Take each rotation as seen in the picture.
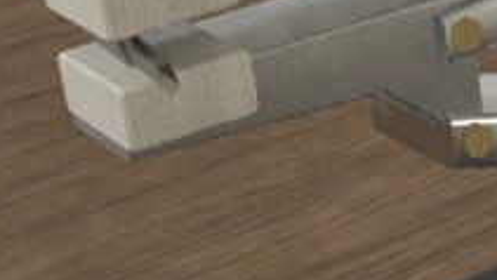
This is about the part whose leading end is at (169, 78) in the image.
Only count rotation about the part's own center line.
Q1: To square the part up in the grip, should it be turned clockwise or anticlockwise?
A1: clockwise
